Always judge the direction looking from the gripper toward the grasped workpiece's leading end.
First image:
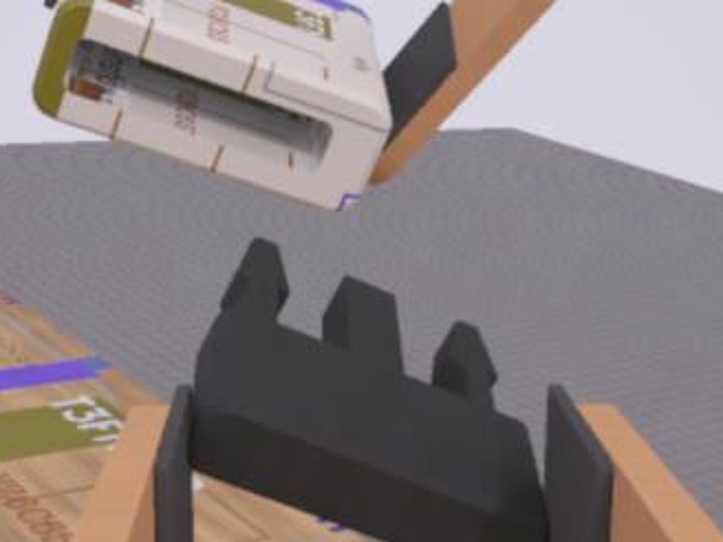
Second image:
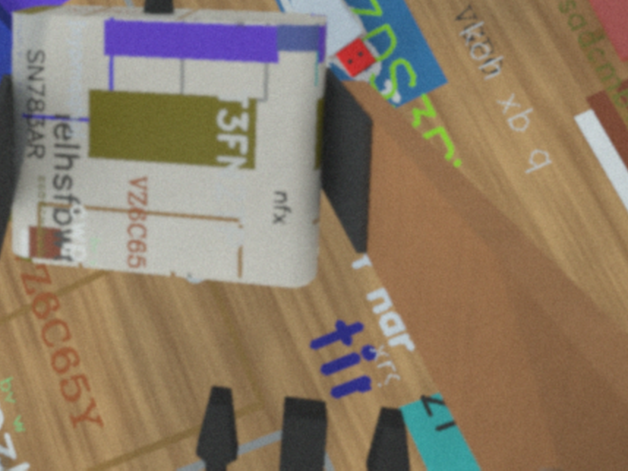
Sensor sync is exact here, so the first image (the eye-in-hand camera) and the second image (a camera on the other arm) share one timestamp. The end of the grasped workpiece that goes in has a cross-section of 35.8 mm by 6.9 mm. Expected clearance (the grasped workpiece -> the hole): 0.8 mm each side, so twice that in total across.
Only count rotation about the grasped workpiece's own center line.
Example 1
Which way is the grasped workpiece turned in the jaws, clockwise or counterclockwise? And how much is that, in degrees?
Clockwise, 25 degrees

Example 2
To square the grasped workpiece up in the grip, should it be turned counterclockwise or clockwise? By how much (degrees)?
Counterclockwise, 25 degrees
